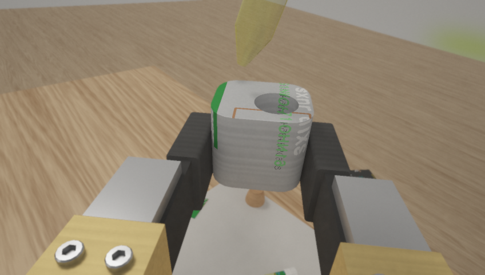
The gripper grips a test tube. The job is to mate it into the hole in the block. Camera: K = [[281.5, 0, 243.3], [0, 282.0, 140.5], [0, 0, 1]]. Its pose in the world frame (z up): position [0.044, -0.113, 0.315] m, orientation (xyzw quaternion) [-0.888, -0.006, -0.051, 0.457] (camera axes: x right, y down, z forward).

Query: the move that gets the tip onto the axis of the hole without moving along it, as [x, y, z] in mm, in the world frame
[10.4, -10.0, 0.6]

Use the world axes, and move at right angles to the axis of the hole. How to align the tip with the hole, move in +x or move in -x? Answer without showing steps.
+x

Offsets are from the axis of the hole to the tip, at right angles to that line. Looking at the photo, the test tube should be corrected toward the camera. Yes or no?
Yes

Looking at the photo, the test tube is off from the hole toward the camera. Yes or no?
No

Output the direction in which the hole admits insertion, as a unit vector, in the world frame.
[0.06, 0.00, -1.00]

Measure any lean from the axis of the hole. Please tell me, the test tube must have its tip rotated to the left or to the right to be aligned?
To the right.

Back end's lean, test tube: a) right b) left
a
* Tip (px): (241, 64)
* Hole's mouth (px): (276, 103)
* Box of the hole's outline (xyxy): [254, 93, 298, 114]
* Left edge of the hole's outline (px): (254, 101)
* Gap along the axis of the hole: 7.9 mm
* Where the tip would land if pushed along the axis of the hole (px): (240, 88)
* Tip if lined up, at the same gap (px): (279, 78)
